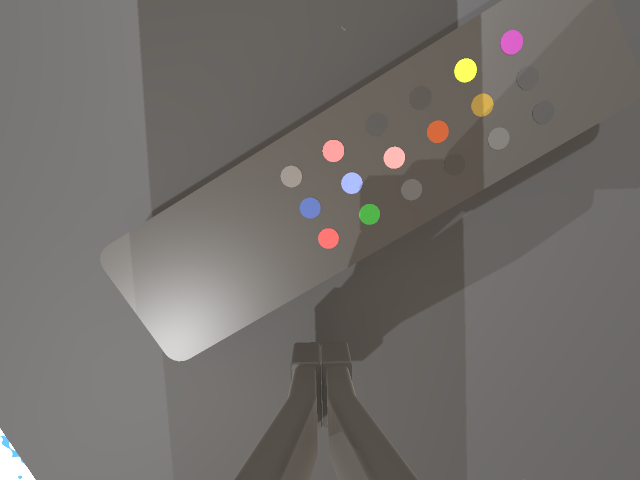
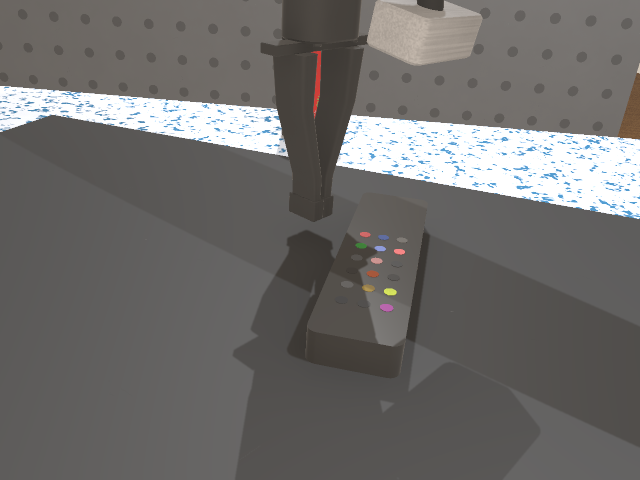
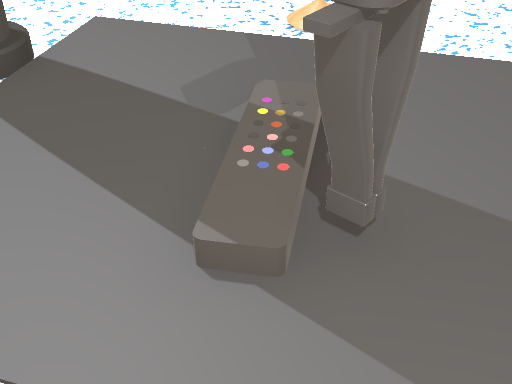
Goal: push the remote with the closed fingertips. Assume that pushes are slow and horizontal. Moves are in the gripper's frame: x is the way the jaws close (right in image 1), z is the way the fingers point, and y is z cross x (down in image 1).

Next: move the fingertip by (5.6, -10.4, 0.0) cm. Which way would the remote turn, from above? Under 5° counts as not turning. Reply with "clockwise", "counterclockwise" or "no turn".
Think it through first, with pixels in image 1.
The push goes from (321, 372) to (487, 72).
In image 1, it goes mostly up.
The center of mass is at (358, 177).
The push's line passes right of the center of mass.
Pushing up, right of the center of mass, turns it counterclockwise.
Answer: counterclockwise

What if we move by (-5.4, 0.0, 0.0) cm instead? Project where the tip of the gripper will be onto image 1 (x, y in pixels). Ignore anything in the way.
(178, 376)
